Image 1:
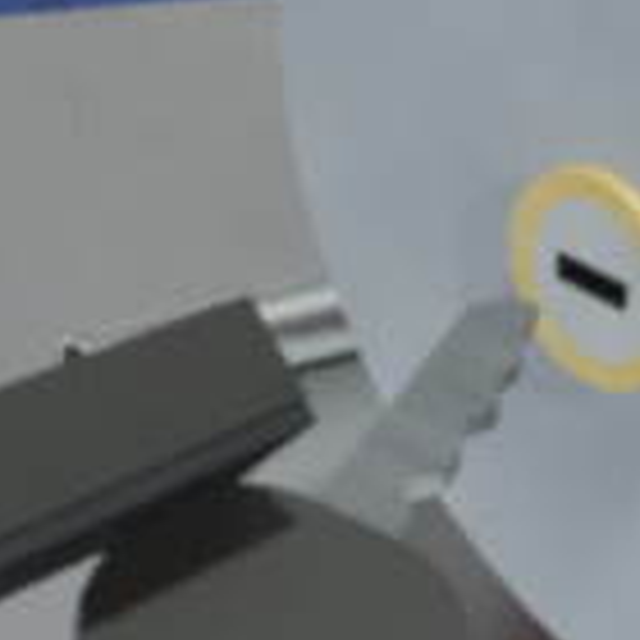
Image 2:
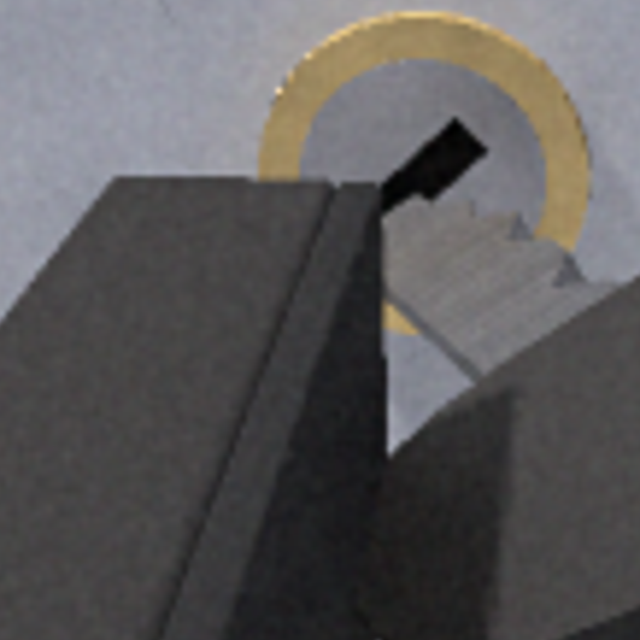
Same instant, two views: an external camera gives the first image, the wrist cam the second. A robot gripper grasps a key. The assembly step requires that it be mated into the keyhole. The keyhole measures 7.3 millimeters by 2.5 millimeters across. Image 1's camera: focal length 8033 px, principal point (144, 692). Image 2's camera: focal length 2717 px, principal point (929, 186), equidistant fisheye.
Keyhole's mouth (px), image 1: (592, 281)
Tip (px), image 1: (526, 311)
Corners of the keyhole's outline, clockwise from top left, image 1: (557, 248), (628, 283), (627, 314), (555, 278)
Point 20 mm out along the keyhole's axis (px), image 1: (396, 372)
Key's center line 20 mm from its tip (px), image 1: (406, 463)
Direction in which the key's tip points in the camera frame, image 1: [0.45, -0.57, 0.69]
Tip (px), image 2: (408, 223)
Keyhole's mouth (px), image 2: (422, 179)
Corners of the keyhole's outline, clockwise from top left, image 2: (355, 207), (456, 115), (490, 150), (389, 242)
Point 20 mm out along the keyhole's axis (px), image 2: (378, 321)
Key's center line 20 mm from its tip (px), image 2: (518, 308)
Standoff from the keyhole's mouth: 6.8 mm
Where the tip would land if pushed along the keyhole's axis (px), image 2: (422, 179)
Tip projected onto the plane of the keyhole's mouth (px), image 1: (592, 281)

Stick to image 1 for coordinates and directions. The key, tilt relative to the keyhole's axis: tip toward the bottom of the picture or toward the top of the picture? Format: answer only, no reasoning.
Up

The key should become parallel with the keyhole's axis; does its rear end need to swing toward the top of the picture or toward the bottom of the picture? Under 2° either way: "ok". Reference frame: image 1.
Up

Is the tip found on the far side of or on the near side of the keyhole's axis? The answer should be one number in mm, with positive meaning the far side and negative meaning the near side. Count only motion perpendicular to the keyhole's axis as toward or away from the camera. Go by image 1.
0.0

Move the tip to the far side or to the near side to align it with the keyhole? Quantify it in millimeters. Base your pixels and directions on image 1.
0.0 mm

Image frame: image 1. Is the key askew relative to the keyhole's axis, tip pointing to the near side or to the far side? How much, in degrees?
11° to the far side

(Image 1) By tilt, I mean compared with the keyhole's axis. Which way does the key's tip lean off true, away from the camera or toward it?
Away

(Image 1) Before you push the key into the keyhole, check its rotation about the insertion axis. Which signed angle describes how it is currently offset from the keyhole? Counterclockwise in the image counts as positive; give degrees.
-15°

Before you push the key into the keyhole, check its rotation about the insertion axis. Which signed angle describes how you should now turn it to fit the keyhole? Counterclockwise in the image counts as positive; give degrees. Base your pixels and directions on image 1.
+15°
